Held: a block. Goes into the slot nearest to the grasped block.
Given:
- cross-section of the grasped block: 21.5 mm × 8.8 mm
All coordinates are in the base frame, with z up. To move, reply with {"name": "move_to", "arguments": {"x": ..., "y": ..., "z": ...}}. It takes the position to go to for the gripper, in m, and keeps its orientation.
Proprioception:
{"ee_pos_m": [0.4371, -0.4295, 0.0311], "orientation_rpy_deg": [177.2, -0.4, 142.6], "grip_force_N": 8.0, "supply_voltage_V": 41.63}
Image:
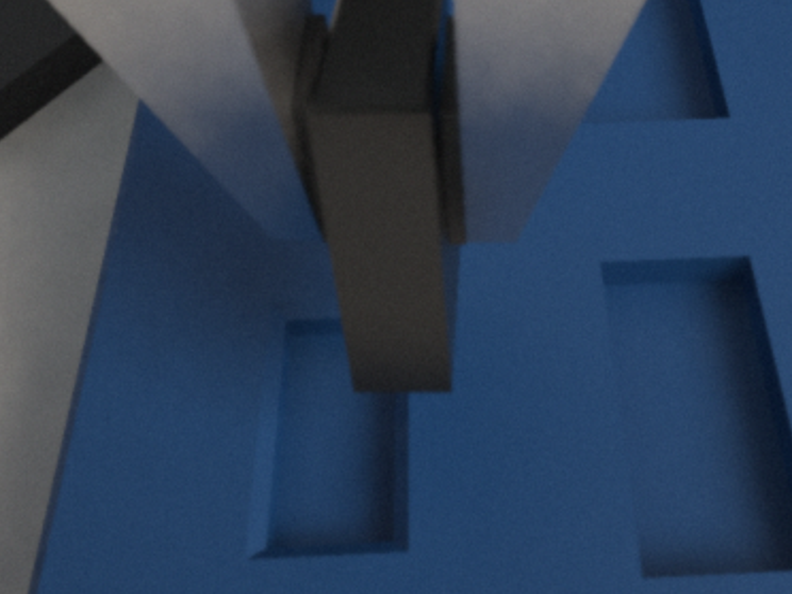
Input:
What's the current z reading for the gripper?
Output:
0.0311
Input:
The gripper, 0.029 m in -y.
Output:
{"name": "move_to", "arguments": {"x": 0.4371, "y": -0.4585, "z": 0.0311}}
